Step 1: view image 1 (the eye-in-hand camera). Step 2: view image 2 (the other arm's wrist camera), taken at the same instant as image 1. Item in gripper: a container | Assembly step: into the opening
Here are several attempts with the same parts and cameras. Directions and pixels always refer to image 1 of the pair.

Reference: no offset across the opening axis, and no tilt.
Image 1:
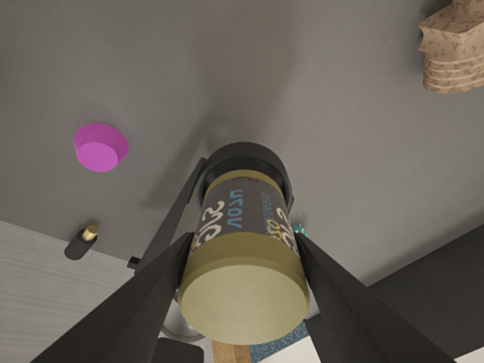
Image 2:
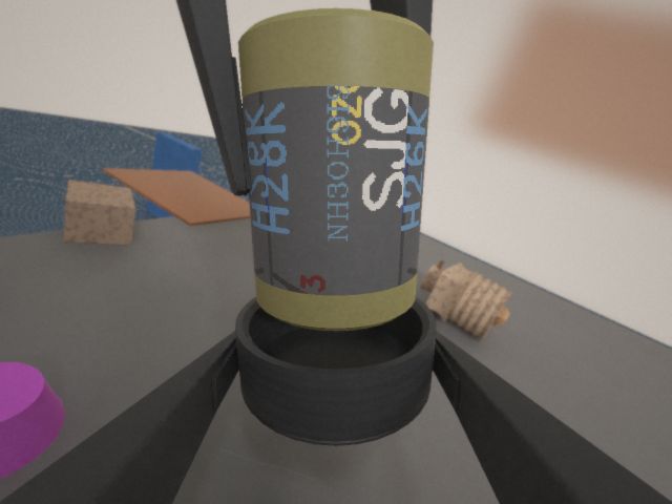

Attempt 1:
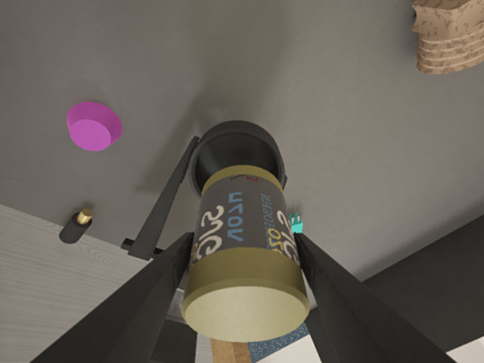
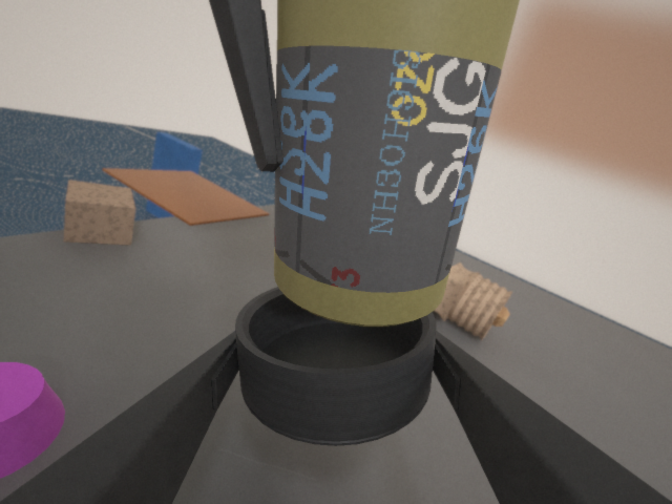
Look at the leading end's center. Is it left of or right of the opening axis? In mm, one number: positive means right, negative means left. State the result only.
+5

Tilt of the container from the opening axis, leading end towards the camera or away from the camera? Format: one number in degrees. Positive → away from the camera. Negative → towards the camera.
-9.2

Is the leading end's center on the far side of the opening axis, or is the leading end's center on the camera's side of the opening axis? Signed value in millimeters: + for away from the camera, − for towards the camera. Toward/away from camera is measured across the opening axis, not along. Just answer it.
+8
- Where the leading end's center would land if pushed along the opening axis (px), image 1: (242, 186)

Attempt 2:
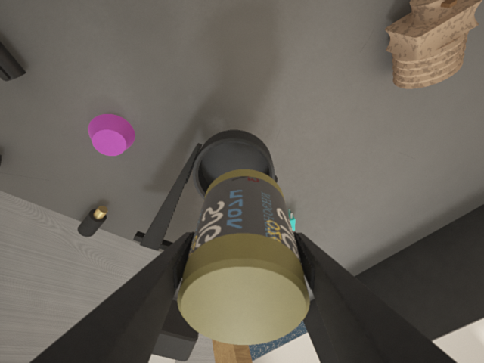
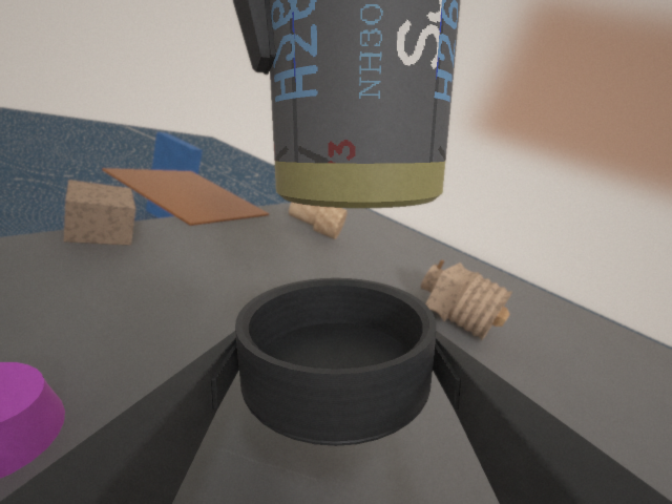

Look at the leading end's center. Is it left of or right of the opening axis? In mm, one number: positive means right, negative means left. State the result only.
+9

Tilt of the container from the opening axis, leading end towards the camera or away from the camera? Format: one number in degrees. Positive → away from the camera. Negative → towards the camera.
-0.4

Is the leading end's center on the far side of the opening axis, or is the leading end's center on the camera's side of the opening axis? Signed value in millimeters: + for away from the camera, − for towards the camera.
-2
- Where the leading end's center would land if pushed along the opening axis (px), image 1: (244, 176)

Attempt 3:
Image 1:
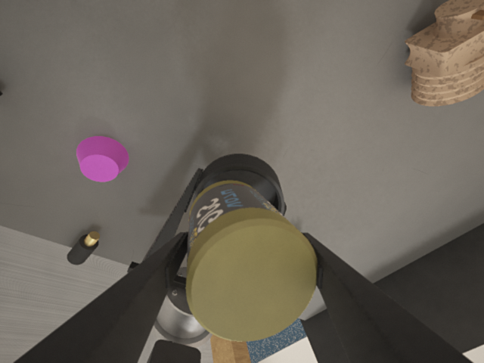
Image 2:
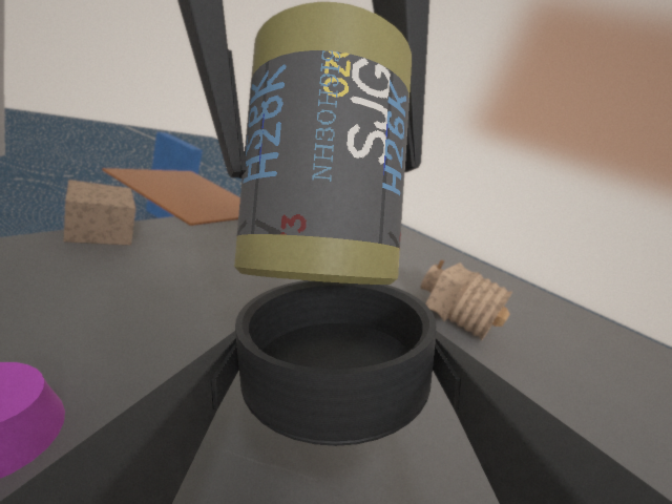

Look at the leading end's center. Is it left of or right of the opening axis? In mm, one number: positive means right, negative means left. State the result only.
-7

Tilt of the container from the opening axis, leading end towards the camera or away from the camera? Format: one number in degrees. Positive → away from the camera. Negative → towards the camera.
+17.0

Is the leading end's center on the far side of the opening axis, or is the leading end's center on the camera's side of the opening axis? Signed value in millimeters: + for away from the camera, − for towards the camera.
-1
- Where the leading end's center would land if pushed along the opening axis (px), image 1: (229, 206)

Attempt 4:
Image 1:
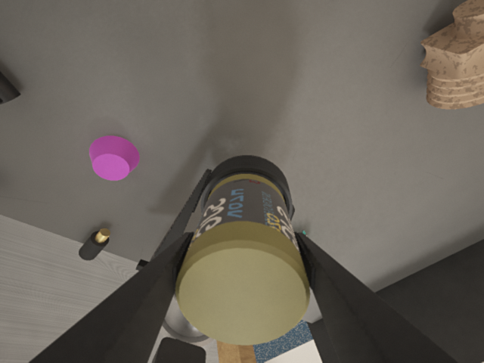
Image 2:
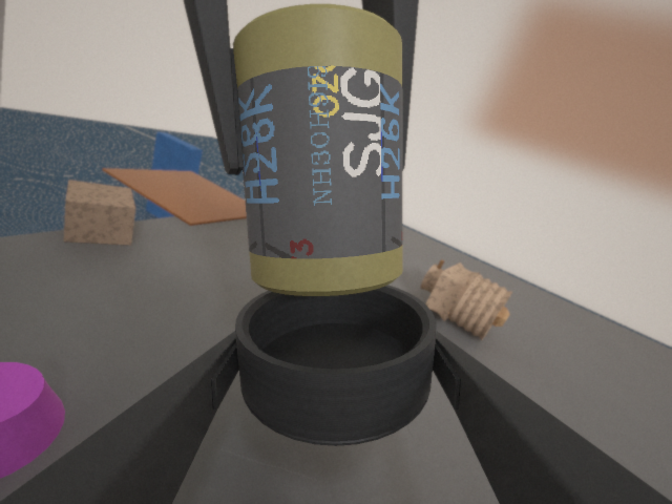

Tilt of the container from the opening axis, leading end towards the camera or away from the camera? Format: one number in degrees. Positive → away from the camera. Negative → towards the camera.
+7.1

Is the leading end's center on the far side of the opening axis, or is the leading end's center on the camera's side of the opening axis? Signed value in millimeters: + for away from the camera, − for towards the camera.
-8
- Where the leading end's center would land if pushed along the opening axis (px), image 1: (246, 200)

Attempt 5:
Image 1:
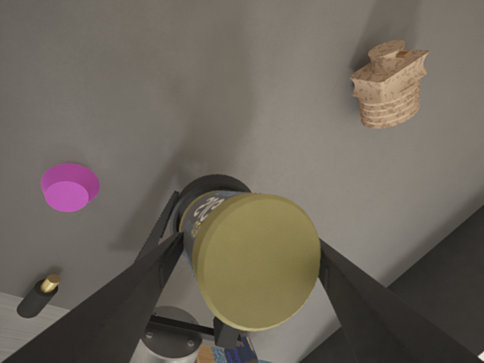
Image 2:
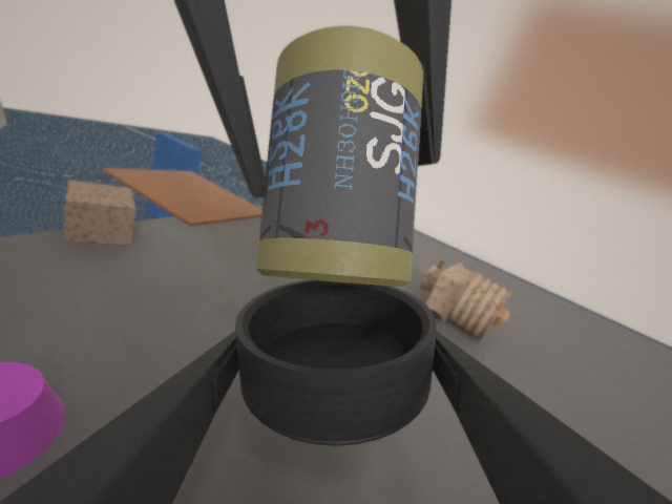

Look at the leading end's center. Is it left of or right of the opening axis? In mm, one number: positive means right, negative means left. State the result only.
+1

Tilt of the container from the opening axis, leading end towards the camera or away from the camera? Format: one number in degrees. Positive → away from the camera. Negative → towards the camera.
+17.2

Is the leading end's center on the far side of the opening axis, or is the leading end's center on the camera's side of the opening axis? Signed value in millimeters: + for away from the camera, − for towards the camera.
-4
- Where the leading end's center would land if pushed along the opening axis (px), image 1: (218, 222)
